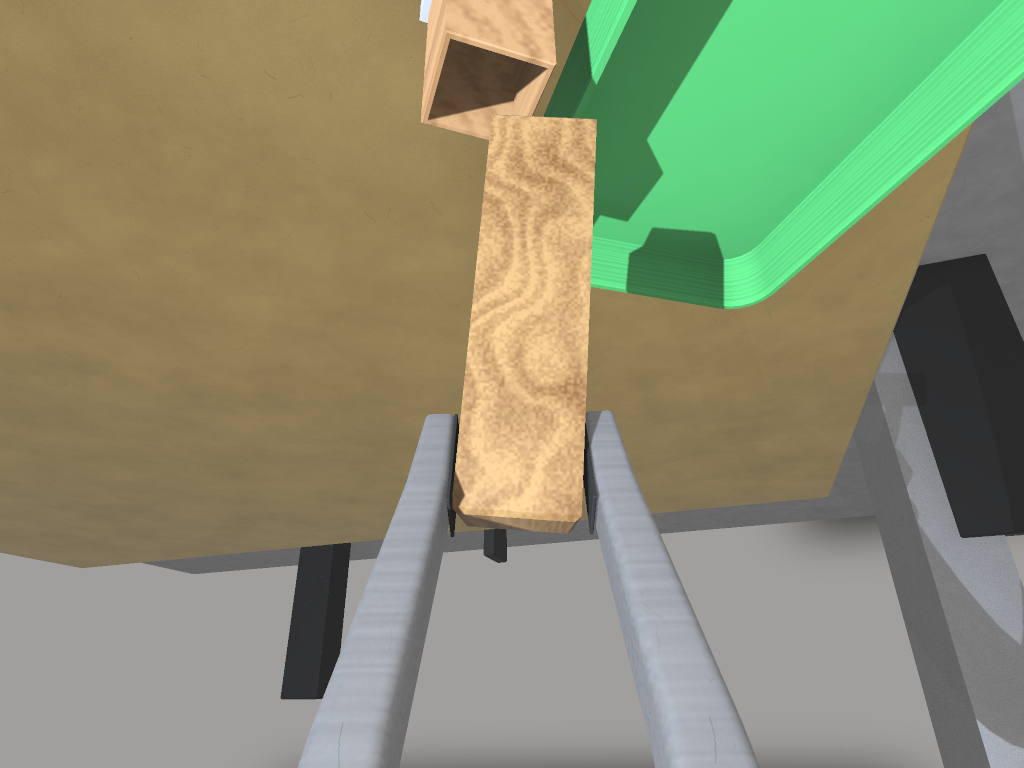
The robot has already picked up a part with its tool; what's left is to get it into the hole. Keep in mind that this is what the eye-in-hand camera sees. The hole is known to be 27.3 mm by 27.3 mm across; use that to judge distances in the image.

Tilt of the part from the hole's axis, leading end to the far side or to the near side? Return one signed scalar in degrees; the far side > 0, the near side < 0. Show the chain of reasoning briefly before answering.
If it were straight, the part would be seen about 43° from end-on
It's seen about 51° from end-on
Its rear end leans 51 - 43 = 8° to the far side, so its leading end points to the near side
Answer: -8
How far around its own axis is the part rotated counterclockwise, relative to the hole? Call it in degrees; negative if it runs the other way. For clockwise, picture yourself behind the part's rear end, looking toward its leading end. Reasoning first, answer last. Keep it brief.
Across its leading end, its midline runs from [499, 146] to [587, 150]
Matched to the hole, that would run from [501, 136] to [583, 160]
So it's rolled about 20° counterclockwise
Answer: 20
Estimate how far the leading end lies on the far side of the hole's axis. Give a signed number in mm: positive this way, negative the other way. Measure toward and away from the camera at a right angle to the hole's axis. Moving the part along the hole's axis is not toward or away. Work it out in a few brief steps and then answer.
Leading end at [543, 148], hole at [485, 95]
Gap along the axis ≈ 17.0 mm
Pushed straight in, it lands at [541, 105]
Its miss has a component of 11.5 px to the far side
Scale that way ≈ 2.96 px/mm
Offset = 11.5 / 2.96 = 3.9 mm
Answer: 3.9
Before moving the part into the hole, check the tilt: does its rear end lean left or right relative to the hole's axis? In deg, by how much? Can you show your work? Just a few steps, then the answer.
Leading end at [543, 148]
50 mm back along its center line: [531, 313]
If it were straight, that would be at [550, 299]
The difference has a component of 18.2 px left
At about 4.06 px/mm, that's 18.2 / 4.06 = 4.5 mm
Its rear end leans asin(4.5 / 50) = 5° that way, so its leading end points right
Answer: 5° left
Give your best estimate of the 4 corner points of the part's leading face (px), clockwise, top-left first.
[497, 114], [591, 118], [583, 178], [500, 174]
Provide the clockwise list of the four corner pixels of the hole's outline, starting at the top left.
[450, 38], [548, 68], [514, 143], [427, 120]
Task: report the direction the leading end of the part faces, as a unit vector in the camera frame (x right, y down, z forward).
[0.07, -0.95, 0.32]
